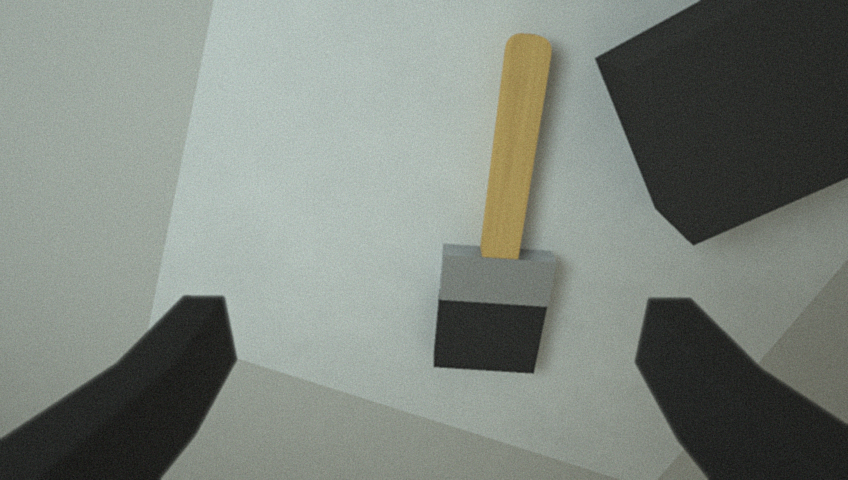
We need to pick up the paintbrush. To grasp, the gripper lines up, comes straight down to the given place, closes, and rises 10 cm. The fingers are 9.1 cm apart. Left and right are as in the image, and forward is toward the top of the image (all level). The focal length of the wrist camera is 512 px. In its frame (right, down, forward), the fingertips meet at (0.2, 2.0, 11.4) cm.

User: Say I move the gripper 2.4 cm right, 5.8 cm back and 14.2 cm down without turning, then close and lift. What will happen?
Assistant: It's held firmly, and lifts cleanly.

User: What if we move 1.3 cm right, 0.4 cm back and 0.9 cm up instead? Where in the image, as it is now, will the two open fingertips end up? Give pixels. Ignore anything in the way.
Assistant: (280, 368) and (716, 372)

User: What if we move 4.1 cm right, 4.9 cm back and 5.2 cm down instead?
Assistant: (421, 359) and (679, 361)

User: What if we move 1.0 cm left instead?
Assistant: (187, 328) and (594, 331)

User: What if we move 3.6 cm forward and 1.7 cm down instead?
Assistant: (233, 152) and (641, 152)

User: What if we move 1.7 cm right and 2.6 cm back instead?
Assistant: (319, 416) and (694, 420)

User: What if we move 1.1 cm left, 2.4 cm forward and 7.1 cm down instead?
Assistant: (263, 140) and (541, 140)

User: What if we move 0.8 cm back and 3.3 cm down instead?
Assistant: (277, 285) and (593, 287)

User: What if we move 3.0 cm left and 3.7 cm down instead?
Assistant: (175, 252) and (488, 253)
